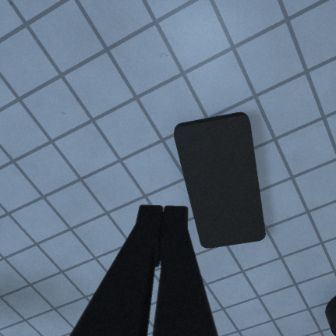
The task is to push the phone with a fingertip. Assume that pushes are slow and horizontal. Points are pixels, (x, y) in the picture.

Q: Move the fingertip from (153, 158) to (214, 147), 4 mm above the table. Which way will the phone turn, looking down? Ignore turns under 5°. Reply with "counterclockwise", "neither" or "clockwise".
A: clockwise
